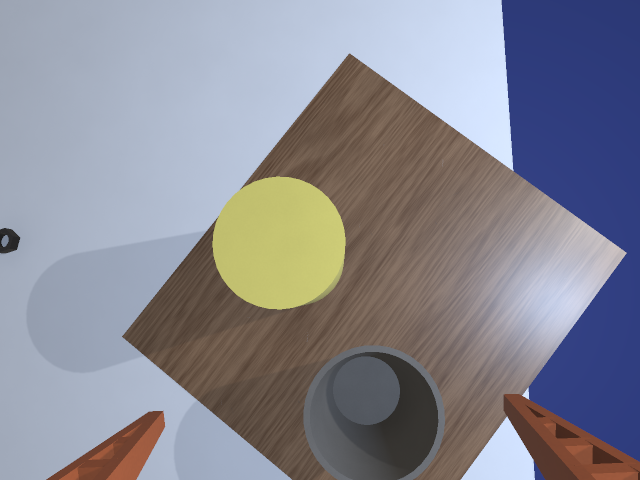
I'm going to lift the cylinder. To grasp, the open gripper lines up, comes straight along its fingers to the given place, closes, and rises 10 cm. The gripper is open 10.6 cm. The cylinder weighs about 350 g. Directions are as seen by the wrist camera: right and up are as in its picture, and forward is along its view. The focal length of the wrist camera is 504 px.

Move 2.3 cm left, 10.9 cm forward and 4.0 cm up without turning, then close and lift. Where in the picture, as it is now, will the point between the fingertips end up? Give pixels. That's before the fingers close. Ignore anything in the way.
(283, 264)

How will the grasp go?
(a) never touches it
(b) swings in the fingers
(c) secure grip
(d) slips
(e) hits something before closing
c
